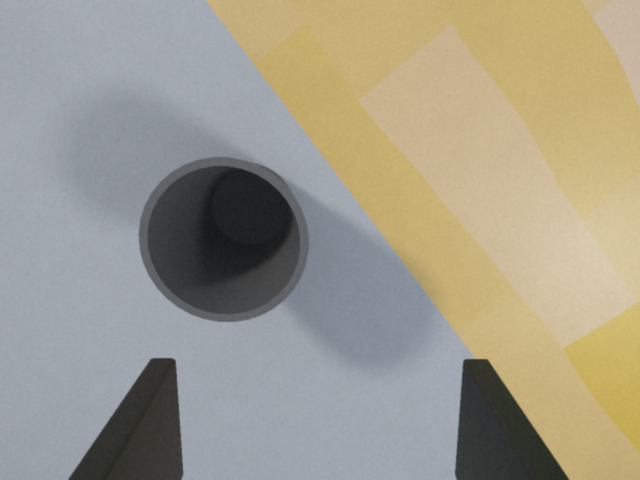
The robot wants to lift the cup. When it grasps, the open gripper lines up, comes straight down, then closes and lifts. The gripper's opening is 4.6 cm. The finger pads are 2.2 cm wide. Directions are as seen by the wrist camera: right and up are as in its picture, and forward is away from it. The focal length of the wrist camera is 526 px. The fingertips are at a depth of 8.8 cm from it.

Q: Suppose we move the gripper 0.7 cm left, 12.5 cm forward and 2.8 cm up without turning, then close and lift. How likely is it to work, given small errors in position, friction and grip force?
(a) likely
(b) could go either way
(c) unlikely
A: b

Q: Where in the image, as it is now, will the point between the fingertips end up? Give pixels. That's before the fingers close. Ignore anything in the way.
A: (302, 244)

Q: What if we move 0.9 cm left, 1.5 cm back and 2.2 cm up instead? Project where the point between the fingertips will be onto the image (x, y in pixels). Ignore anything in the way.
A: (252, 296)

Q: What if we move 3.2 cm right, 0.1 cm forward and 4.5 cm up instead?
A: (506, 150)
